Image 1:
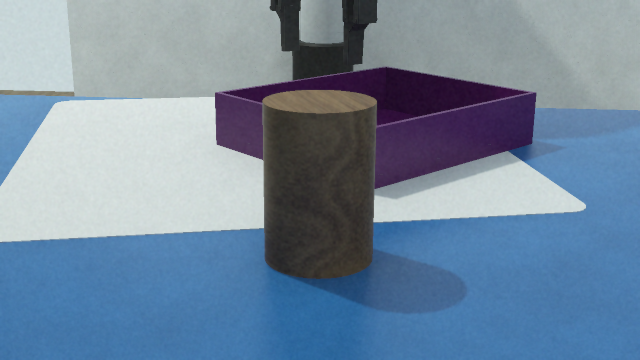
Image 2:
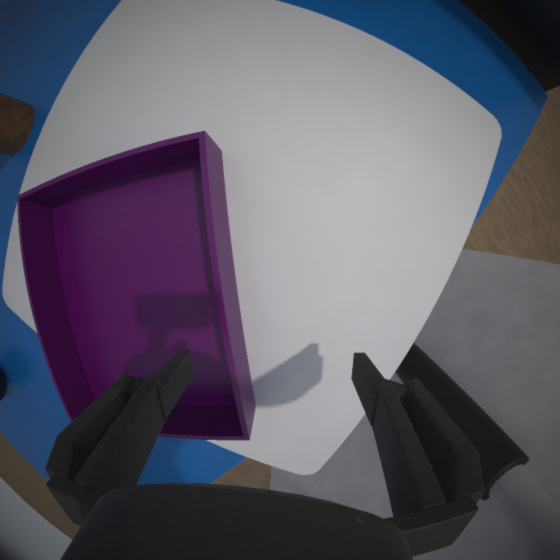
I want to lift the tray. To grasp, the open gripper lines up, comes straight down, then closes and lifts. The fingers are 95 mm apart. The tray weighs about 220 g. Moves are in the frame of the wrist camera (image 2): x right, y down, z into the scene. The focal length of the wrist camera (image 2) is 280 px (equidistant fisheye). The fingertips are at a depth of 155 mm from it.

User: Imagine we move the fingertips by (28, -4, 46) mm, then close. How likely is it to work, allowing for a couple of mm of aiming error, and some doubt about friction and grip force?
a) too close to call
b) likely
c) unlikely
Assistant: c

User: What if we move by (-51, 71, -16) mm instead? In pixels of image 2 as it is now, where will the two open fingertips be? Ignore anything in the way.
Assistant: (124, 460) and (264, 481)
